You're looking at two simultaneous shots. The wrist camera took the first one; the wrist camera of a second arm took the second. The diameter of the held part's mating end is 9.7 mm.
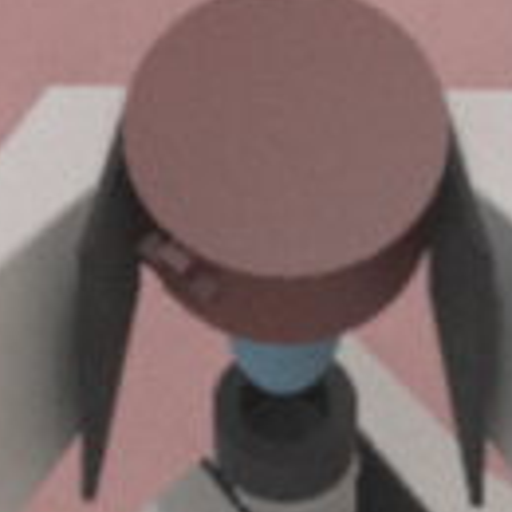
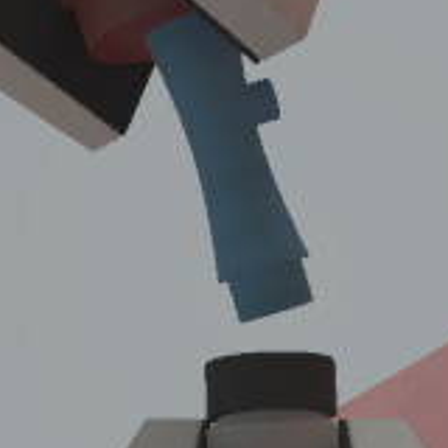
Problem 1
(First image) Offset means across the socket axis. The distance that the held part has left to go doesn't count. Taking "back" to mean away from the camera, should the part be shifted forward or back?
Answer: forward

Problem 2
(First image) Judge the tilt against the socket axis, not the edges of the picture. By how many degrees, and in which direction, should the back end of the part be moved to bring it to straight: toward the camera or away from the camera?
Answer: 20°, away from the camera

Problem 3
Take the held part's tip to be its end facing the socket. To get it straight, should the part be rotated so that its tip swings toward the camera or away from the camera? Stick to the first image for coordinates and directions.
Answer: Toward the camera

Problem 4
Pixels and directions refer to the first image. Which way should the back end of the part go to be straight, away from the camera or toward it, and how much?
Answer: Away from the camera, 20 degrees.
